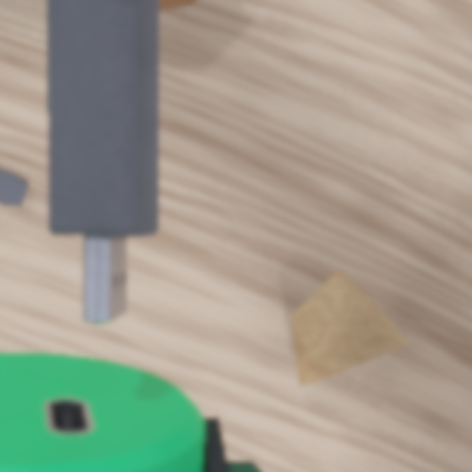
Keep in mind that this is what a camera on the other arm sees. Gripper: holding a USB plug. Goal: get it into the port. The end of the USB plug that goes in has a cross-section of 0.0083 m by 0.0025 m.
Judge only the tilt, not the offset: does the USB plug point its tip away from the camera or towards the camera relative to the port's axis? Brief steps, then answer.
If it were straight, the USB plug would be seen about 77° from end-on
It's seen about 84° from end-on
Its back end leans 84 - 77 = 7° away from the camera, so its tip points towards the camera
Final answer: towards
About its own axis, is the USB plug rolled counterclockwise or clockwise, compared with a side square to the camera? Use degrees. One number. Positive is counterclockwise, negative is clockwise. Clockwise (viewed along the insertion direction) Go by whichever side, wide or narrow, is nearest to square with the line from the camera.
-13
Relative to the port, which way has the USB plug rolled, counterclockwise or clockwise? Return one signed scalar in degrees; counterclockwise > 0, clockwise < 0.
-19
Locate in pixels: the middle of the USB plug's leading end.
(105, 318)
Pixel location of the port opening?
(68, 416)
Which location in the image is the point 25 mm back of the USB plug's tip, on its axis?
(105, 23)
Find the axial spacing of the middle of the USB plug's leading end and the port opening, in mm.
8.7 mm
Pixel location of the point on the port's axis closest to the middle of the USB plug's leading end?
(69, 318)
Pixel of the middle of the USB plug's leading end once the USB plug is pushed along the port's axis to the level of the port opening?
(102, 415)
